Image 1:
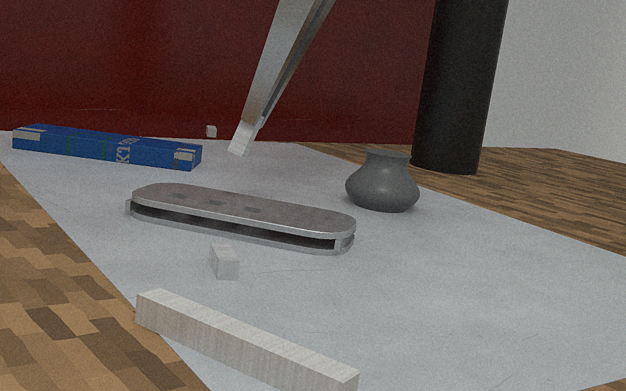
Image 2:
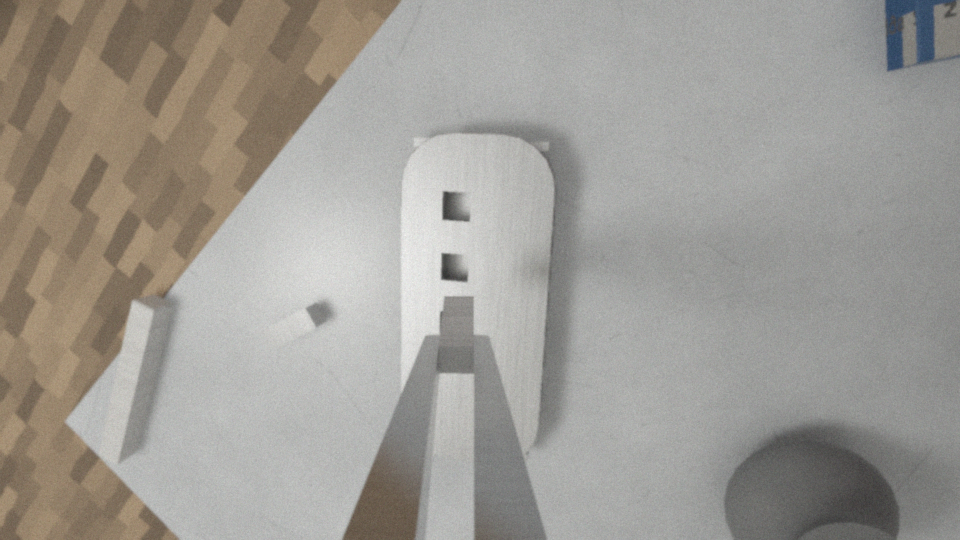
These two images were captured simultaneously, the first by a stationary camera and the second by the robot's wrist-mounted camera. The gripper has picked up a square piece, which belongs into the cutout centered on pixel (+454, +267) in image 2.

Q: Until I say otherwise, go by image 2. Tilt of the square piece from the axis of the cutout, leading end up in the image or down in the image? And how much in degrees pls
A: 15° up

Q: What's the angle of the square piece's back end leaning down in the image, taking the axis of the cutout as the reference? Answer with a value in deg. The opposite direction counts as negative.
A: 15

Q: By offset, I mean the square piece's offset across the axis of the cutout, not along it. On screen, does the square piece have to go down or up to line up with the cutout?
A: Up

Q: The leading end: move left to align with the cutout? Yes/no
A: Yes
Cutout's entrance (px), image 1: (214,202)
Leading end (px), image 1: (236,154)
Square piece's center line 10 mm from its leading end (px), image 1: (244,137)
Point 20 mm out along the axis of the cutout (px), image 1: (218,167)
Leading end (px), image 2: (459,308)
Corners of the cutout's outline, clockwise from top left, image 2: (441,252), (469,254), (468,282), (440,280)
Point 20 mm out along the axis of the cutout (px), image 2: (438,280)
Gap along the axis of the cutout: 27.1 mm
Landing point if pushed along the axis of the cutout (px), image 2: (477,287)
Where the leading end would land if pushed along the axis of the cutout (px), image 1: (231,202)
